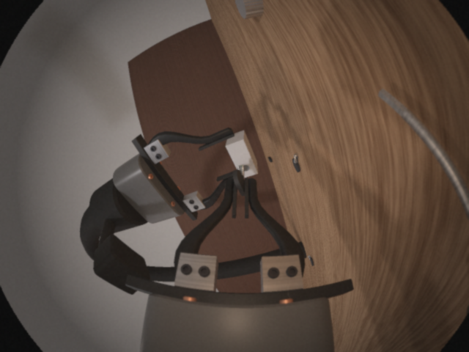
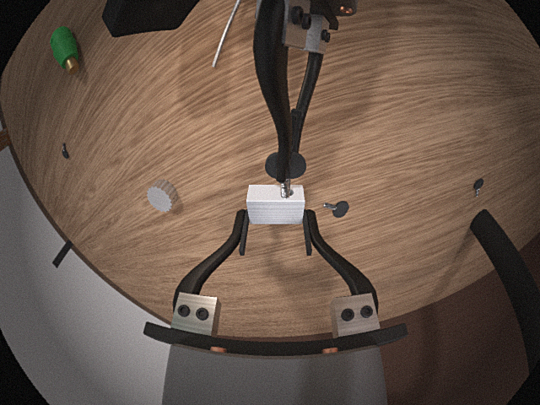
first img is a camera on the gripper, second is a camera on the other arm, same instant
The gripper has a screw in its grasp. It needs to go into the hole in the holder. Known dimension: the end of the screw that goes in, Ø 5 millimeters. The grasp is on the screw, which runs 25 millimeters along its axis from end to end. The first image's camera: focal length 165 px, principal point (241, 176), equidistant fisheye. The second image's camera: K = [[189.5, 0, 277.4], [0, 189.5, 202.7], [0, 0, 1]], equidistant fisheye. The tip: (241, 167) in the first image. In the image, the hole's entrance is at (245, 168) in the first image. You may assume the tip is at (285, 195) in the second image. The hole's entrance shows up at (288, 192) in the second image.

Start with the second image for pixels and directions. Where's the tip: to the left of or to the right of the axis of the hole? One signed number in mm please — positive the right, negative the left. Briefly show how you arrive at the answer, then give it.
Tip at (285, 195), hole at (288, 192)
Gap along the axis ≈ 0.2 mm
Pushed straight in, it lands at (285, 196)
Its miss has a component of 3.1 px to the left
Scale that way ≈ 1.89 px/mm
Offset = 3.1 / 1.89 = 1.6 mm
=> -1.6

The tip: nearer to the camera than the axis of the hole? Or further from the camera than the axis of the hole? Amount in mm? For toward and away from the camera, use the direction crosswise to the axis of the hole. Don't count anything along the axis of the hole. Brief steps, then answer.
The second image: tip at (285, 195), hole at (288, 192)
The first image: tip at (241, 167), hole at (245, 168)
Let g be the gap along the axis, d the offset away from the second image's camera, and s the offset to the right in the second image
s ≈ -1.7 mm
In the second image it looks -1.9 mm out along the axis: 0.75 g + 0.66 d + 0.01 s = -1.9
In the first image it looks -3.4 mm across the axis (right is positive): 0.95 d + 0.3 s = -3.4
Solving: g = 0.2 mm, d = -3.0 mm
=> 3.0 mm nearer
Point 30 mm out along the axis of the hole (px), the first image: (245, 195)
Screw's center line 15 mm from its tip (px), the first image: (240, 179)
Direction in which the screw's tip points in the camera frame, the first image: [0.02, -0.58, 0.82]
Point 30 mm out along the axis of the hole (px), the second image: (291, 141)
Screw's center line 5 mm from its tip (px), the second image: (285, 188)
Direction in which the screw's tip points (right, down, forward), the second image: [0.02, 0.72, 0.69]
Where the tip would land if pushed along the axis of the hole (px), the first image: (241, 167)

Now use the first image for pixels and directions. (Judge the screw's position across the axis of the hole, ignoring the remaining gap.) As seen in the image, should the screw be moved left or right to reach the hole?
Right
